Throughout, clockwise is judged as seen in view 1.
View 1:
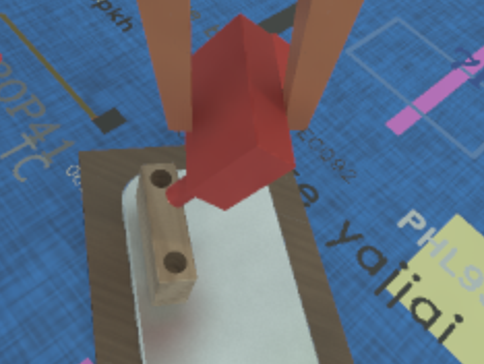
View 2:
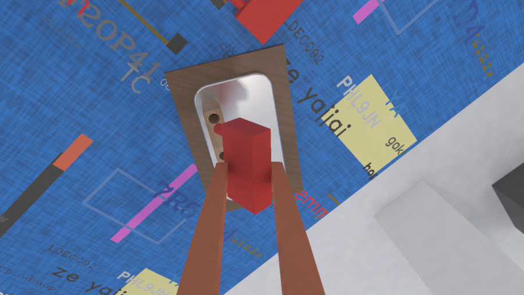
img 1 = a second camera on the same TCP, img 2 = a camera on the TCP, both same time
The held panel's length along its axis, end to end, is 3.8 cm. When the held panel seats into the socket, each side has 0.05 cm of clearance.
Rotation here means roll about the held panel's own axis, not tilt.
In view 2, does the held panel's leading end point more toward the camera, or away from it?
away

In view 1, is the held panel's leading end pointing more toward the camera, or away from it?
away

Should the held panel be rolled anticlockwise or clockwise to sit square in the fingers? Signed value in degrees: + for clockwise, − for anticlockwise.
3

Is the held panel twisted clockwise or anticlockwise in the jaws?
anticlockwise
